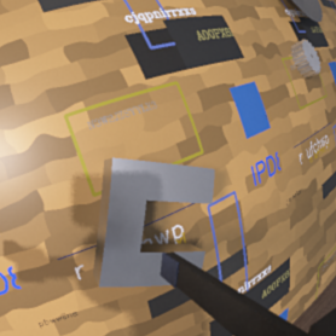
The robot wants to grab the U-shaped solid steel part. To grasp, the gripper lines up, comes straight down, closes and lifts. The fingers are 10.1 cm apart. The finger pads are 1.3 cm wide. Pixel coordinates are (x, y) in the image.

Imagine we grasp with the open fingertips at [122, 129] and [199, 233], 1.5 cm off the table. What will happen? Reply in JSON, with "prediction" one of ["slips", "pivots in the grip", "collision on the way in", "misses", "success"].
{"prediction": "pivots in the grip"}
